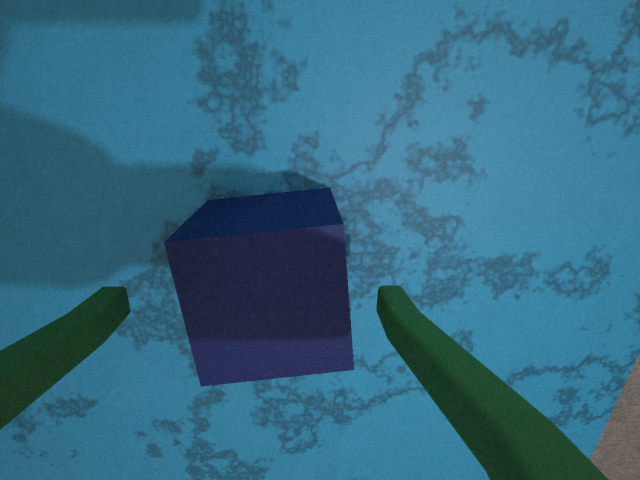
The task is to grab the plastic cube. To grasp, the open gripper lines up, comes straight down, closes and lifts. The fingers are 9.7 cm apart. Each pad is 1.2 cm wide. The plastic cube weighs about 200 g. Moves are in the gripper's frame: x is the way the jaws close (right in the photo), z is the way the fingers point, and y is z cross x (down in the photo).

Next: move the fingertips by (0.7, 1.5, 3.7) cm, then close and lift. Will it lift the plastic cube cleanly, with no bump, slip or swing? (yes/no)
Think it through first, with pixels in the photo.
Open fingertips: (180, 290) and (373, 289)
Their height above the table: 1.3 cm
Way in: clear.
The fingers overlap it by 4.7 cm from their tips.
Width at the pads: 6.1 cm
Once gripped, the pads press on it about 5° from head-on.
Weight: about 200 g
Center of mass: (273, 275), 1.6 cm horizontally from the middle of where it's gripped
The pads can hold that.
Answer: yes

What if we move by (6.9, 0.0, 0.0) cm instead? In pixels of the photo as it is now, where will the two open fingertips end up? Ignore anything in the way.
(307, 299) and (544, 298)

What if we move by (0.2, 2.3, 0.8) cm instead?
(151, 338) and (375, 335)
